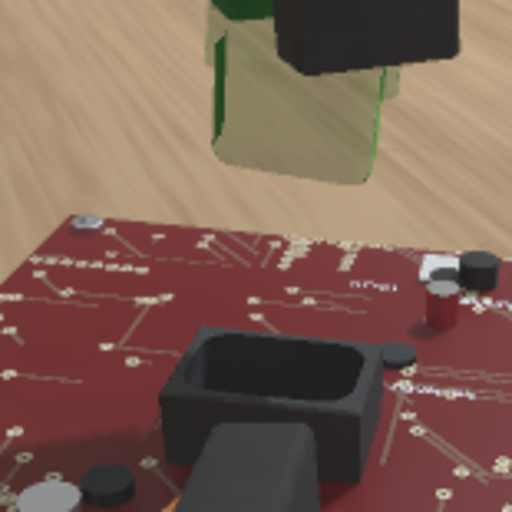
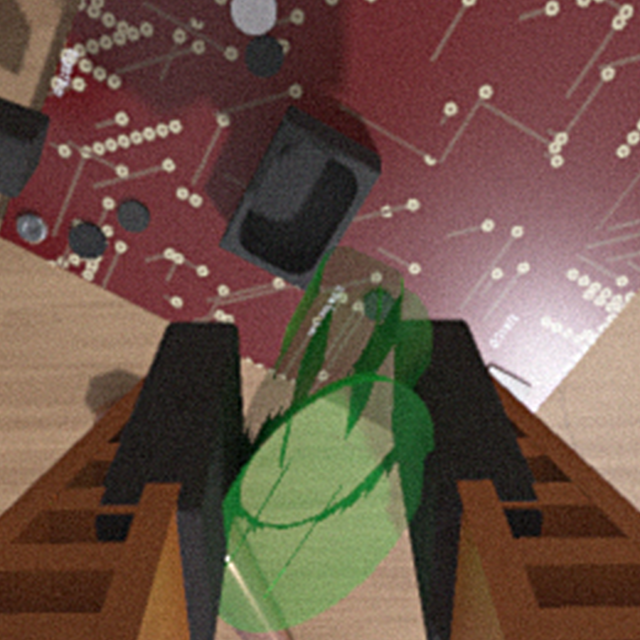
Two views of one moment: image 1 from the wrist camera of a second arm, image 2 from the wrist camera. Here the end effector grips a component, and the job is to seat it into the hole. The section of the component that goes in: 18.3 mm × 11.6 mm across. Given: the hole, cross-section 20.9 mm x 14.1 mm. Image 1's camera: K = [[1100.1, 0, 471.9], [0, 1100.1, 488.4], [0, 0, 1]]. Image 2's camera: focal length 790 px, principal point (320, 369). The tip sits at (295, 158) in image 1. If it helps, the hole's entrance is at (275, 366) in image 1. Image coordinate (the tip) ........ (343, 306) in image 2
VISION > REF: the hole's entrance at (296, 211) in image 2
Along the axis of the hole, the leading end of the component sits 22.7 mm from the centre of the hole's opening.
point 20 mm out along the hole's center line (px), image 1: (268, 211)
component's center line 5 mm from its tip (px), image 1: (298, 116)
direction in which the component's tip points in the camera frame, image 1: [-0.17, 0.79, 0.59]
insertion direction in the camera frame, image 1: [-0.07, 0.80, 0.59]
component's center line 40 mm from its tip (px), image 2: (309, 516)
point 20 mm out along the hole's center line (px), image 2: (285, 260)
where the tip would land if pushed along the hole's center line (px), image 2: (347, 245)
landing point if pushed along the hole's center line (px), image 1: (300, 329)
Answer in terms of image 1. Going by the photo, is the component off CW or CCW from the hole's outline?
It's off 4° CCW.
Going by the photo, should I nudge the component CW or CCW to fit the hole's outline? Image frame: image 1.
Nudge it 4° CW.
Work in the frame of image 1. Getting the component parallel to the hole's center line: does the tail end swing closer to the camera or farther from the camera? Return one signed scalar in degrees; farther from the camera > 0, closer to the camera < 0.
1
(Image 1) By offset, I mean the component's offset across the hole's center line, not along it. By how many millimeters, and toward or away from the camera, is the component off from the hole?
9.4 mm away from the camera.
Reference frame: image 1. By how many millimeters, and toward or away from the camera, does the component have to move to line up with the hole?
9.4 mm toward the camera.
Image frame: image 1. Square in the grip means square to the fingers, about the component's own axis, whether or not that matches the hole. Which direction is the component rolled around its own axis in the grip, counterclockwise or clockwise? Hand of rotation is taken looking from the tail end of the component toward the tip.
clockwise
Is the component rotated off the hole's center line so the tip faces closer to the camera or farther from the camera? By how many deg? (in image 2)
closer, 6°
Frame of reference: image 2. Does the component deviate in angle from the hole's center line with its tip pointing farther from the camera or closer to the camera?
closer
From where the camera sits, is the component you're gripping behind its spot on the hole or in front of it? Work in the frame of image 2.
Behind
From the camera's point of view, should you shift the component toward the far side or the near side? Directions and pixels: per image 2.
The near side
